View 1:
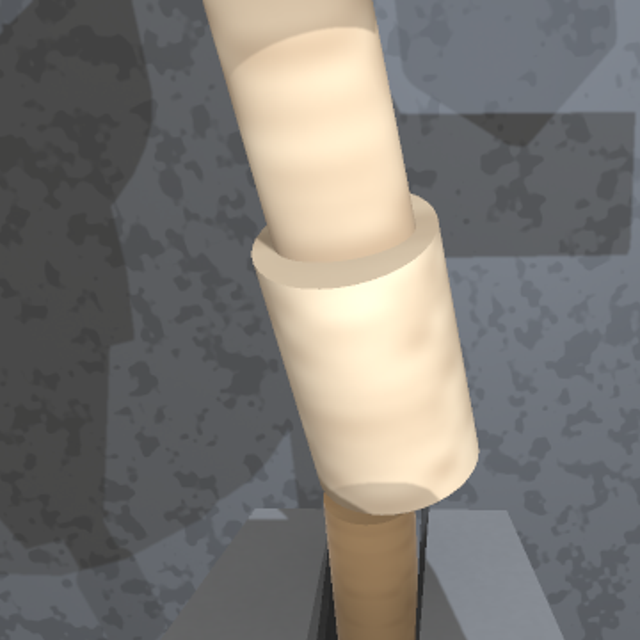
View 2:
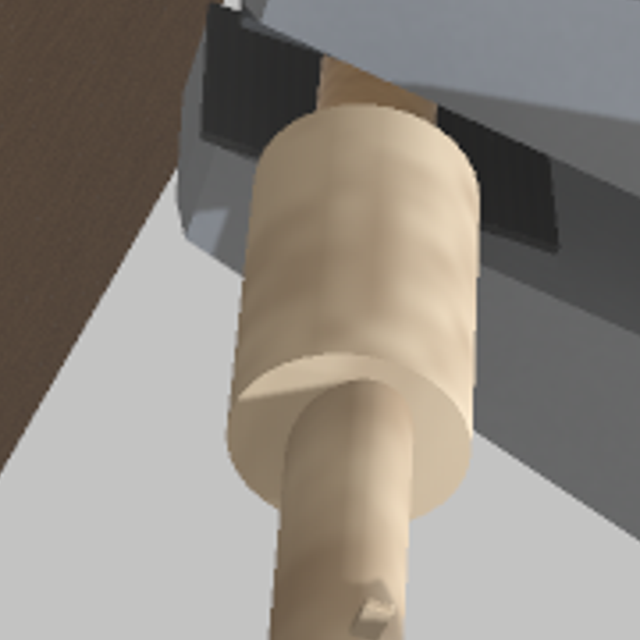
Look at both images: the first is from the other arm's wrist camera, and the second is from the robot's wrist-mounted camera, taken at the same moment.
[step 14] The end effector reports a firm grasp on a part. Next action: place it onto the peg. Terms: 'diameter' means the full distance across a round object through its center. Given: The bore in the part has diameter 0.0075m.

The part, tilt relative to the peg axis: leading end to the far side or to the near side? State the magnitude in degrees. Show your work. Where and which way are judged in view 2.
If it were straight, the part would be seen about 31° from end-on
It's seen about 40° from end-on
Its rear end leans 40 - 31 = 9° to the far side, so its leading end points to the near side
Final answer: 9° to the near side
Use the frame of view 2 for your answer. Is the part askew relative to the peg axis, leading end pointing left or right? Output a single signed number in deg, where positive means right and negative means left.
-1
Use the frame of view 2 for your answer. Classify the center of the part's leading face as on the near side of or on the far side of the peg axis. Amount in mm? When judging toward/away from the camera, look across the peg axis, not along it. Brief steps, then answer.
View 2: leading end at [367, 194], peg at [367, 208]
View 1: leading end at [399, 462], peg at [369, 496]
Let g be the gap along the axis, d the offset away from view 2's camera, and s the offset to the right in view 2
s ≈ -0.1 mm
In view 2 it looks -0.7 mm out along the axis: 0.52 g + 0.85 d = -0.7
In view 1 it looks 2.3 mm out along the axis: 0.79 g - 0.09 d - 0.61 s = 2.3
Solving: g = 2.6 mm, d = -2.4 mm
Final answer: 2.4 mm to the near side
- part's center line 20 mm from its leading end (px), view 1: [340, 217]
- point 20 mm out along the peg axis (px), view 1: [350, 249]
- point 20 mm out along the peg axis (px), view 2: [346, 425]
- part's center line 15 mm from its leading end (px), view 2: [352, 392]
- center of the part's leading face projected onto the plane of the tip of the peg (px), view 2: [369, 168]
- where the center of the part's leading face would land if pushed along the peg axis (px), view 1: [400, 490]
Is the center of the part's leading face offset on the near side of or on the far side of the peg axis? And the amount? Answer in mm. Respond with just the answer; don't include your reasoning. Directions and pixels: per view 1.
0.5 mm to the far side
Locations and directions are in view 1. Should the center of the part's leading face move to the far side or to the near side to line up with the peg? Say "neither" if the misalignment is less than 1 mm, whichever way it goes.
neither
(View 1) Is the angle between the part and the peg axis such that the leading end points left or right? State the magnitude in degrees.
8° right
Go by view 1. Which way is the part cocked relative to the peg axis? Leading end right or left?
right
